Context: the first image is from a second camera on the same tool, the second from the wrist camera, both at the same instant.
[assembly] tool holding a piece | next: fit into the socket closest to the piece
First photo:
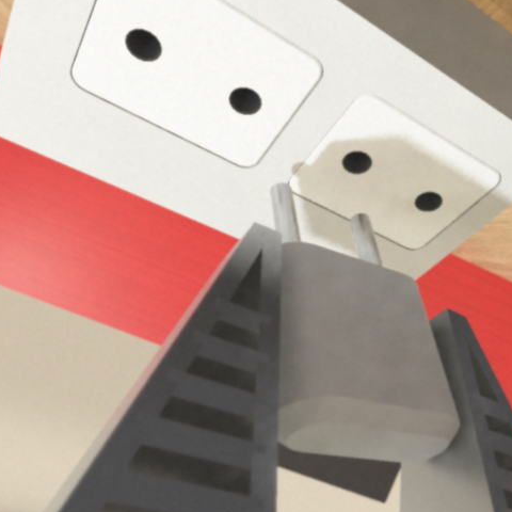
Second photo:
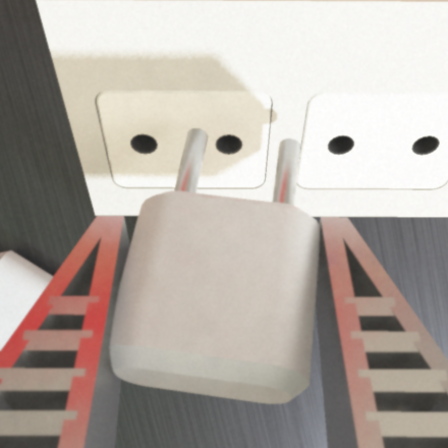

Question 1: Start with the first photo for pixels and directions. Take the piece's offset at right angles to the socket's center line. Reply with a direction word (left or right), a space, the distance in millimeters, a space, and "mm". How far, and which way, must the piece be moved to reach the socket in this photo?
right 14.9 mm
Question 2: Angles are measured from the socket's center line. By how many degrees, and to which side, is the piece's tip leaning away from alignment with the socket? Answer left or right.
10 degrees, left
